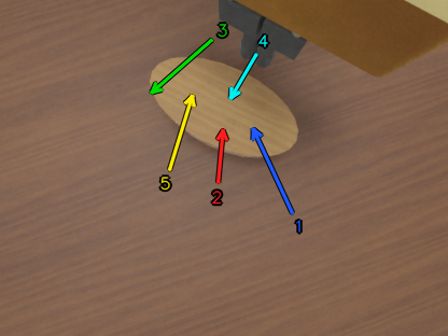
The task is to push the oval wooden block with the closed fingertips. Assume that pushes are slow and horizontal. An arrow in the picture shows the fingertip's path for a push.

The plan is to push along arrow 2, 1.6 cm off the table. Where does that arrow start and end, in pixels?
From [218, 182] to [223, 130]

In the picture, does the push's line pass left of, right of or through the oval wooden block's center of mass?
Through it

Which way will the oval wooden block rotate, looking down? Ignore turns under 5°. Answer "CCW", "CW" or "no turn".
no turn
